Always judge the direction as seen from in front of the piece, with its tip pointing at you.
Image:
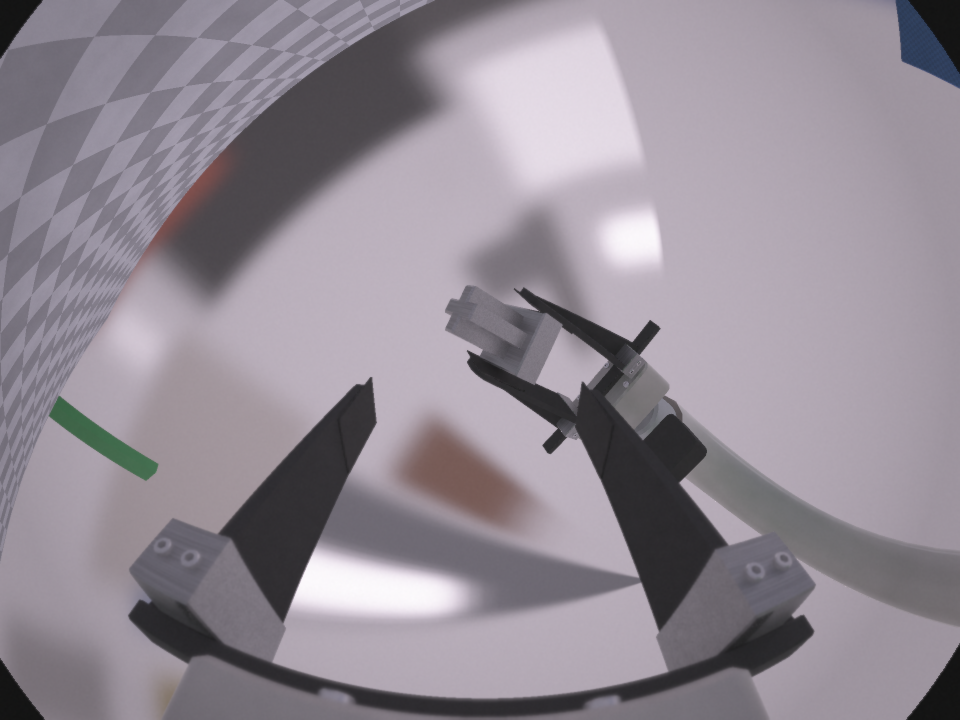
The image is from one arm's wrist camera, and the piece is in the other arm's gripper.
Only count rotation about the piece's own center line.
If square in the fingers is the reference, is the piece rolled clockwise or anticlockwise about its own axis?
Anticlockwise
